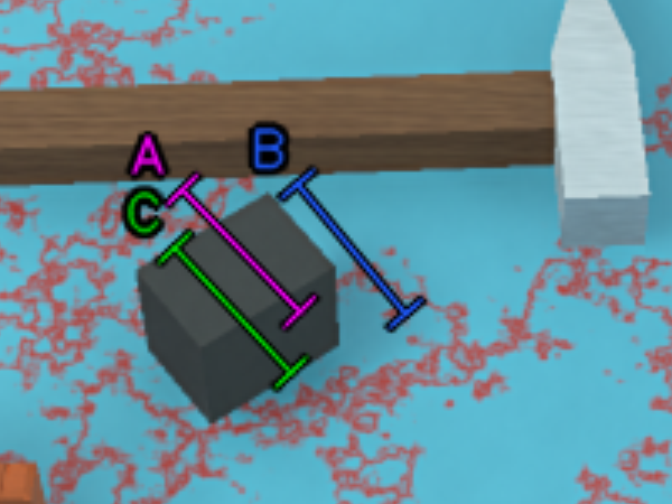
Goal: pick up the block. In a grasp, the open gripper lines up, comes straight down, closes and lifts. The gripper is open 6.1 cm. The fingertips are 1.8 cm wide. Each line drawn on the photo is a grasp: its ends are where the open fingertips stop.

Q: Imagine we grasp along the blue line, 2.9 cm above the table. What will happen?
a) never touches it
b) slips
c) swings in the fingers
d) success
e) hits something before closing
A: a
